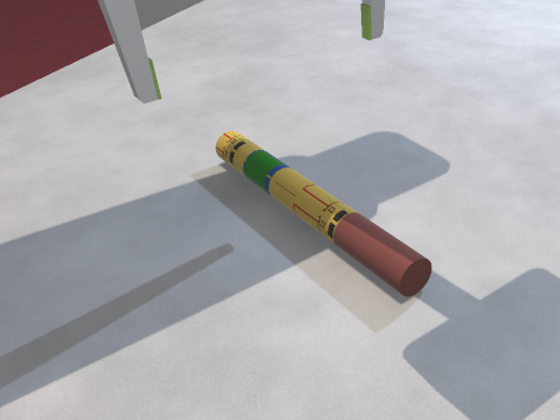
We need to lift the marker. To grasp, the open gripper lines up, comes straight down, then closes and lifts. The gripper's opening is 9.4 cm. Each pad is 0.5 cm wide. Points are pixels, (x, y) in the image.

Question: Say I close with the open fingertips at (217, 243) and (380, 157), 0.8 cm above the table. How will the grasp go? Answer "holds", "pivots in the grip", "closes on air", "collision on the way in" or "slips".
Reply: holds
